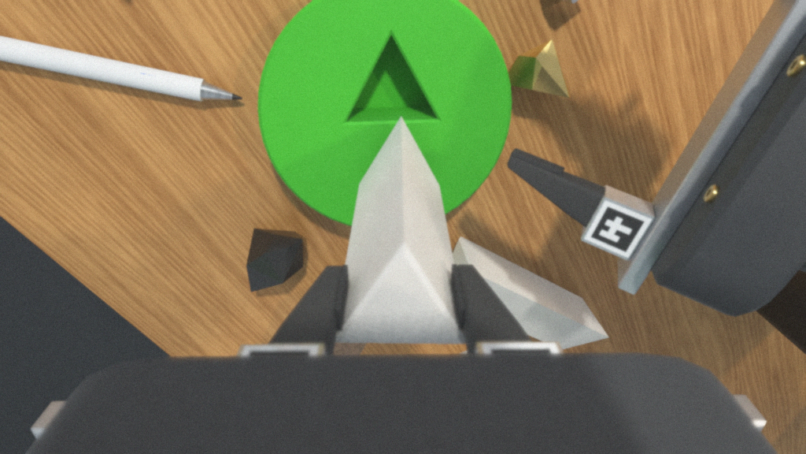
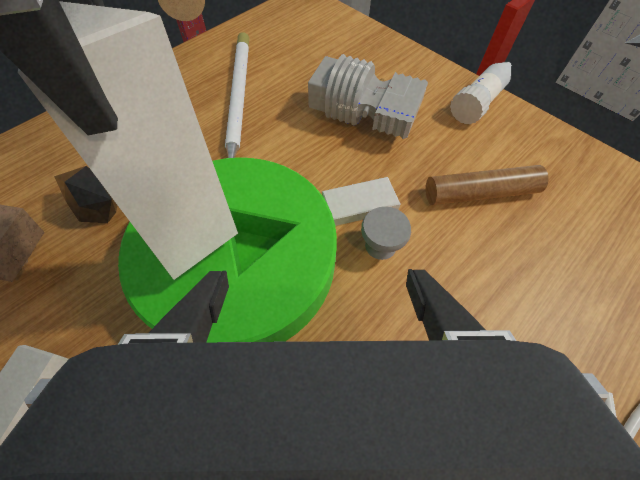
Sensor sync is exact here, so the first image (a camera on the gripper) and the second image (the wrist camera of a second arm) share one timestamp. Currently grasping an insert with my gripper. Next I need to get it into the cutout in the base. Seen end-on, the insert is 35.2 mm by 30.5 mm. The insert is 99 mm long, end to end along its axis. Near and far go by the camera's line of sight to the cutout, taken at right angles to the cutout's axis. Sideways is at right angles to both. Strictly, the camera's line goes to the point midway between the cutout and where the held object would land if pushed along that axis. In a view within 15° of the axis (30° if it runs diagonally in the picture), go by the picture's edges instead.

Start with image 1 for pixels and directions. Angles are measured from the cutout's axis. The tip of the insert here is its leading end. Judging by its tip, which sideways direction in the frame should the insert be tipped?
Left
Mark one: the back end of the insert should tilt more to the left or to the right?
right
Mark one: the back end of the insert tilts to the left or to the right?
left
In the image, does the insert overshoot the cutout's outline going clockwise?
Yes.
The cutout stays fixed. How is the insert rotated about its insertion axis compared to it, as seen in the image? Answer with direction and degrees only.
clockwise 2 degrees
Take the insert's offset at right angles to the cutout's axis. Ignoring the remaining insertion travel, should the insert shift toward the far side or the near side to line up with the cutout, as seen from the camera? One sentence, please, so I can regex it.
It should shift toward the near side.
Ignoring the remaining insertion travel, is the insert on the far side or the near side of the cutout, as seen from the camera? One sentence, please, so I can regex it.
It is on the far side.
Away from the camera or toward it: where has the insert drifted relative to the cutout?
Away from it
